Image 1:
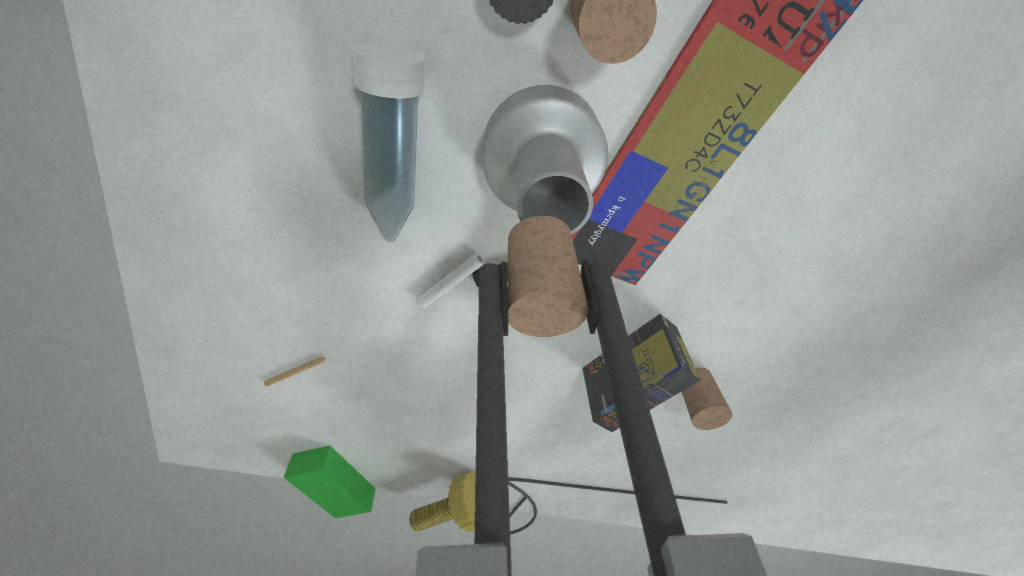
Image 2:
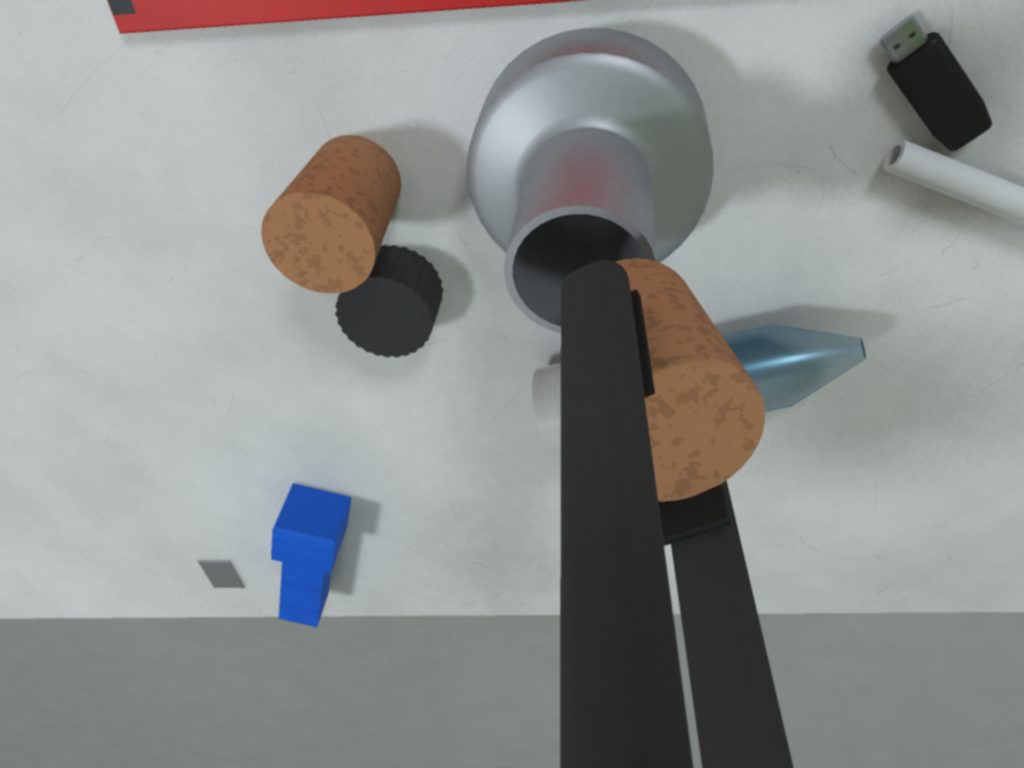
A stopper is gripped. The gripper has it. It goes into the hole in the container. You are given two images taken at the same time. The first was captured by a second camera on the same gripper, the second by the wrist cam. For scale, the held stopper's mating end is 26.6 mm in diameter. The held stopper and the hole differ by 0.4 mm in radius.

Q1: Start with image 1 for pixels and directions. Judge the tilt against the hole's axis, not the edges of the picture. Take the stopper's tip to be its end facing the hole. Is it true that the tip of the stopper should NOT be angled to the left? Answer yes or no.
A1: no
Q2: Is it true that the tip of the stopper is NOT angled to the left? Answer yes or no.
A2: yes
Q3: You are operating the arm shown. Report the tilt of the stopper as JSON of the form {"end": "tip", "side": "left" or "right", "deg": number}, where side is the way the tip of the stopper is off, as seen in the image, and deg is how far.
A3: {"end": "tip", "side": "right", "deg": 2}
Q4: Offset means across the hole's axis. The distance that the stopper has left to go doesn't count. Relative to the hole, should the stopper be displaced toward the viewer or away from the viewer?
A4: Toward the viewer
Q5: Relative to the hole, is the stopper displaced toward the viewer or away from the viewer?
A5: Away from the viewer
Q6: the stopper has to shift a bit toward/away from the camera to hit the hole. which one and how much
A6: toward, 6 mm
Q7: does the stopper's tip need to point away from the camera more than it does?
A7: yes
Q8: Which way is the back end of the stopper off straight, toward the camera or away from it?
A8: Away from the camera, by 12°.
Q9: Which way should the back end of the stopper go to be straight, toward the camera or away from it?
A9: Toward the camera, by 12°.
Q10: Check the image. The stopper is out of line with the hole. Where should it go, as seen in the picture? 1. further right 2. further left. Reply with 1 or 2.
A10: 1
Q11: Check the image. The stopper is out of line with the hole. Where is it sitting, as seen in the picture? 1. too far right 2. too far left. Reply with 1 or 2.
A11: 2
